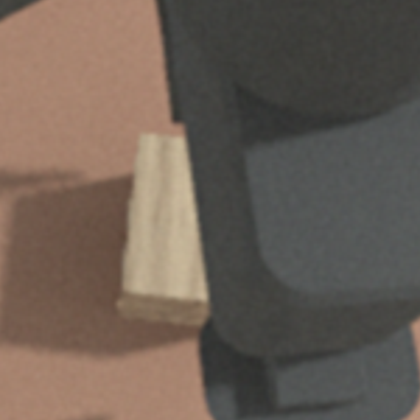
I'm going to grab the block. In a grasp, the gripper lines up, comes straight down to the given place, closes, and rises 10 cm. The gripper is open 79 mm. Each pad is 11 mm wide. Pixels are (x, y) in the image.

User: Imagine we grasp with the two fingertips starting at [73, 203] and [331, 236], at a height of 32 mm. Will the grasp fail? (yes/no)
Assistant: no
